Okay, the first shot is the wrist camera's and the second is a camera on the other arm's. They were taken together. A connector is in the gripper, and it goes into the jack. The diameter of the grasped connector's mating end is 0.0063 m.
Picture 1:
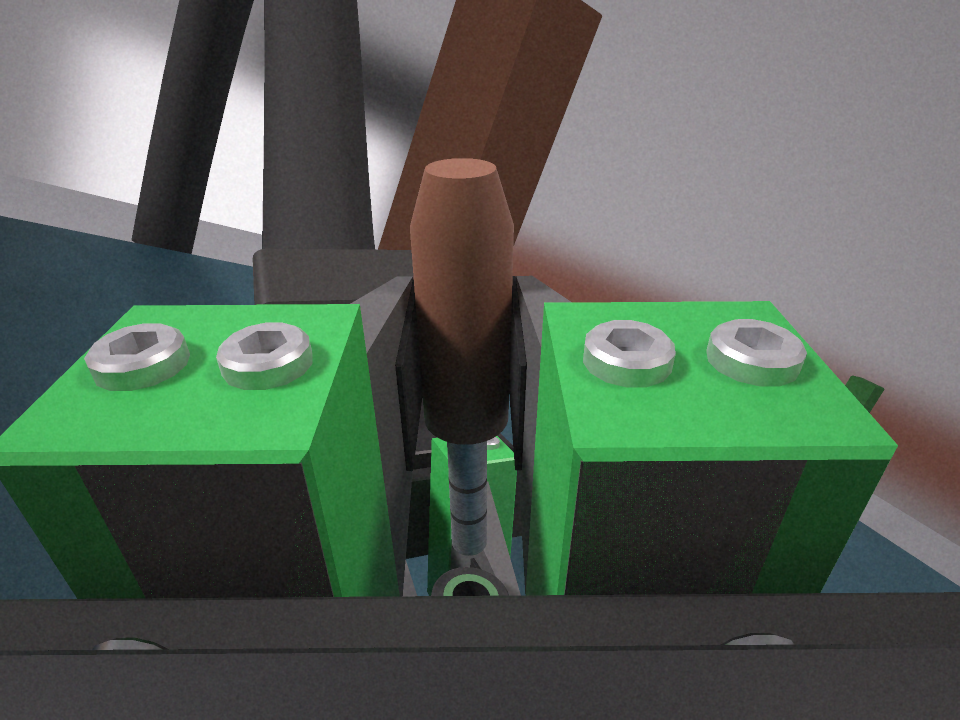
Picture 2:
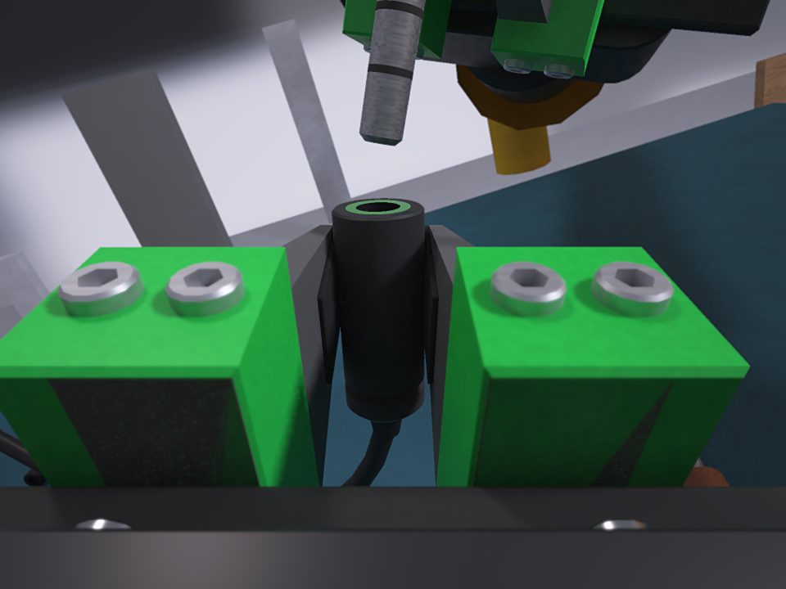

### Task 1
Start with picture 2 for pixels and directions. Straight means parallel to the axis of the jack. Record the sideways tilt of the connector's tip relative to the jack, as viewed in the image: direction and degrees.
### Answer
Left, 11°
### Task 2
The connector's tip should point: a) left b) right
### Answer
b
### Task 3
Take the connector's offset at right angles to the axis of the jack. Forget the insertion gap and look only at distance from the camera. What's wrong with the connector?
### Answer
Too close to the camera.
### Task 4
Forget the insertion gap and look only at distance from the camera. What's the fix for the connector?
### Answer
Move it away from the camera.
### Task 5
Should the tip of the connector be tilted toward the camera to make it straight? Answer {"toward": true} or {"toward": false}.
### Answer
{"toward": false}
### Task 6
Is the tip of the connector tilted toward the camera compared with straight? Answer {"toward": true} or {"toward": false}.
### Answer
{"toward": true}
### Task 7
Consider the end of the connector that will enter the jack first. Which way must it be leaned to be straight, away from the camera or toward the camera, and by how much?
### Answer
Away from the camera, 4°
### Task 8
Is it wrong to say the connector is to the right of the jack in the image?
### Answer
No
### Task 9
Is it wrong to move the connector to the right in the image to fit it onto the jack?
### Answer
Yes
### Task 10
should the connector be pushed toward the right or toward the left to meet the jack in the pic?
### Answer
toward the left
